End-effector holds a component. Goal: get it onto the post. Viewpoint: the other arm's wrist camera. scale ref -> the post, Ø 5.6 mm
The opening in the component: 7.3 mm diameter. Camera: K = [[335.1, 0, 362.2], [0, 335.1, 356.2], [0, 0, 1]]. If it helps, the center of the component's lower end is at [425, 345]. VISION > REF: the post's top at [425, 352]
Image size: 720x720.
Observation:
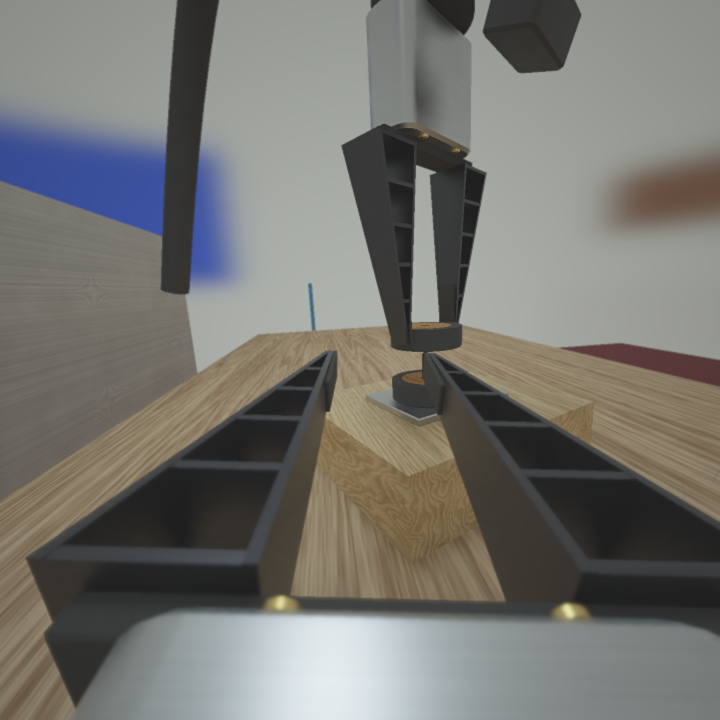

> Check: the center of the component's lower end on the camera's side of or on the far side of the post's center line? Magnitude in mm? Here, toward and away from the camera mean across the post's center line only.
Hard to tell from this view: somewhere between 7.0 mm to the camera's side and 8.0 mm to the far side. A closer look or another angle would help.
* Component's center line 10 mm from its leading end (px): [425, 331]
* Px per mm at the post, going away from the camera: 0.3
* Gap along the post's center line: 4.7 mm
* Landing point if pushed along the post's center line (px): [425, 352]
